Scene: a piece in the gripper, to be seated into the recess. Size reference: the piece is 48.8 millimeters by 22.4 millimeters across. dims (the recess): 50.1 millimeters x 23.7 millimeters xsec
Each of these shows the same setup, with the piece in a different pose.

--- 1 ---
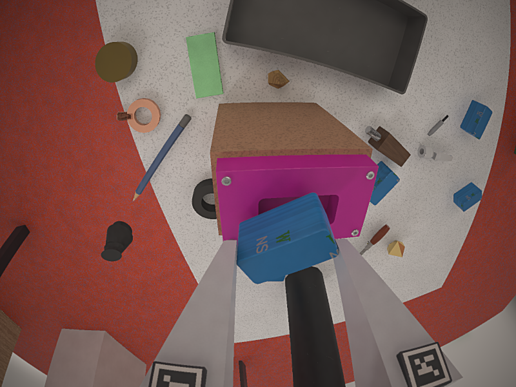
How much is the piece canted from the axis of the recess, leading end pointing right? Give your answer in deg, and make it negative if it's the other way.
6

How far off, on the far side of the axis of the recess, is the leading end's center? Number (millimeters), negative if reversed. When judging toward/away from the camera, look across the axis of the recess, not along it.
-4.3

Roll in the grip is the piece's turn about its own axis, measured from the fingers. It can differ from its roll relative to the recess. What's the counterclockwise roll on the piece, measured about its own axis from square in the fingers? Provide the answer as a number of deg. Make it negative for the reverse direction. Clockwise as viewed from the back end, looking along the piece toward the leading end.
28

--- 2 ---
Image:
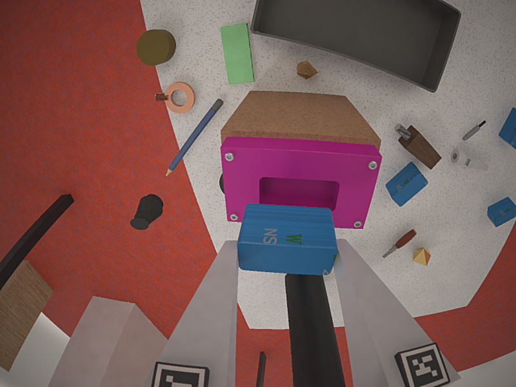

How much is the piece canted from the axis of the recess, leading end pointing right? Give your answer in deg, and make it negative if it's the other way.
-1

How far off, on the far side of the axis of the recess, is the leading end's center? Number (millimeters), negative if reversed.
4.4

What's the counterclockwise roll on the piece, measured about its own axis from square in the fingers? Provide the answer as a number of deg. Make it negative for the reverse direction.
0

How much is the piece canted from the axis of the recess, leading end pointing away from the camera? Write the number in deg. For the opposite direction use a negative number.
-2

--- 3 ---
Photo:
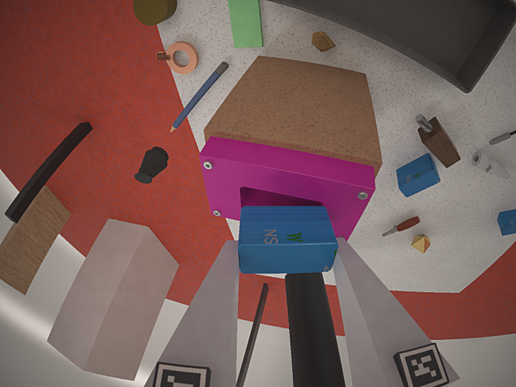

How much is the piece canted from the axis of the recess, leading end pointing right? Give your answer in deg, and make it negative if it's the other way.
-13

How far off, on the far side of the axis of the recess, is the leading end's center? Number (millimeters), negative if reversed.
0.7

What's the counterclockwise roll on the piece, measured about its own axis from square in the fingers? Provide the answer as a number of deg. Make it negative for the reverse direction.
0

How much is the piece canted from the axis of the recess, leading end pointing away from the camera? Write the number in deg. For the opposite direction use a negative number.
17

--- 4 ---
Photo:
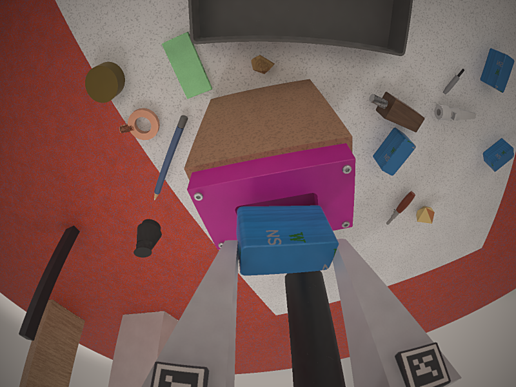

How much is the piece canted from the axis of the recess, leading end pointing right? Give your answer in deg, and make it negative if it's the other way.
-6

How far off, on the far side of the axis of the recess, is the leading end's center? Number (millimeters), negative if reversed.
-3.3

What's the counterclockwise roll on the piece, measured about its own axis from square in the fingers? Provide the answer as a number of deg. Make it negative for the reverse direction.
-4

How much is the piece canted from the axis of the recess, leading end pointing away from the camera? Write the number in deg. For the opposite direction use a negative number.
4

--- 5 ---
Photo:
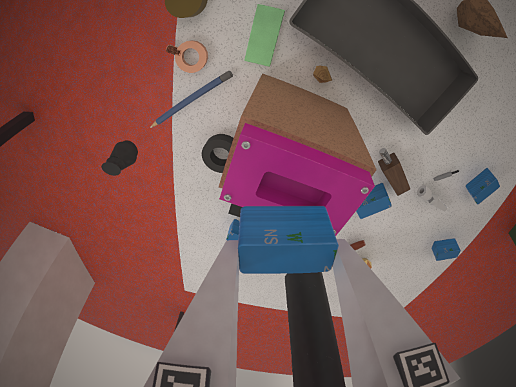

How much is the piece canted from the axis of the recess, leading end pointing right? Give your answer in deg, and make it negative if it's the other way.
-7

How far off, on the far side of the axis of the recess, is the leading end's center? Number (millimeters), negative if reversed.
-7.0

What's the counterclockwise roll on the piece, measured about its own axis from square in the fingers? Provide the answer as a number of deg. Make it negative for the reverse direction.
0

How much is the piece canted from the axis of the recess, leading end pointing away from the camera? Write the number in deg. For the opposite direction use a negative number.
5

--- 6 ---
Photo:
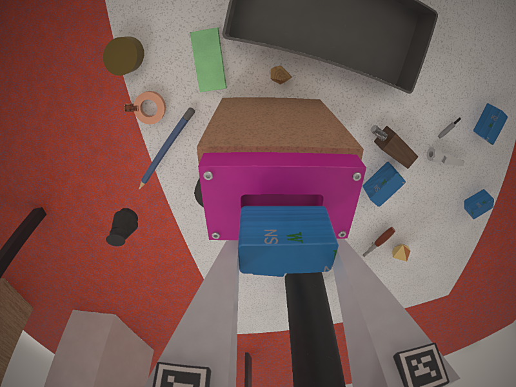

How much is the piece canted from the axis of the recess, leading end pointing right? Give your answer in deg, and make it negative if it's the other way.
0

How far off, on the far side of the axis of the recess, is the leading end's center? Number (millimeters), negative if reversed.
0.0

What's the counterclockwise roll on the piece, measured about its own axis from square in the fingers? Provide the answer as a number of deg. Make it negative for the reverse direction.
0

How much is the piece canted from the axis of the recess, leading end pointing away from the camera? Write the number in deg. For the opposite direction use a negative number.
0

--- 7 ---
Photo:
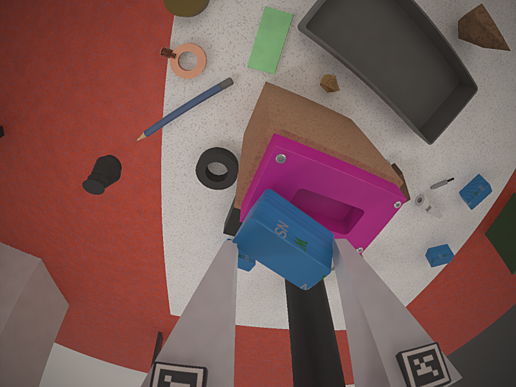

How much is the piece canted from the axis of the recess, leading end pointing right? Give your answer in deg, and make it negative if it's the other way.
14

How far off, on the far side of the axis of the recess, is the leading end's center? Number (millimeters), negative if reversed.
-7.8

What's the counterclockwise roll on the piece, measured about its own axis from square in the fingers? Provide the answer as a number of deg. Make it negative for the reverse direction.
-31

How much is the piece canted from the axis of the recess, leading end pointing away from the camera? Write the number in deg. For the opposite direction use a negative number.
10

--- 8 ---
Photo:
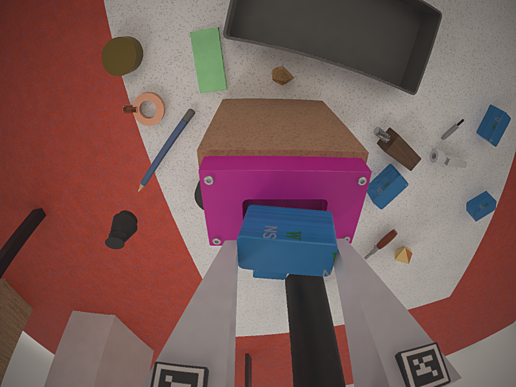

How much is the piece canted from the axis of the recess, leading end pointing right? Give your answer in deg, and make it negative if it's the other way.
8

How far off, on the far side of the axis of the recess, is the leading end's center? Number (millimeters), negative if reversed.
2.7

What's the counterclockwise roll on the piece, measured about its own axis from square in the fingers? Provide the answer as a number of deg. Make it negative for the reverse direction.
0

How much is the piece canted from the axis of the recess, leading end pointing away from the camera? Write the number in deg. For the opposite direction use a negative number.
7
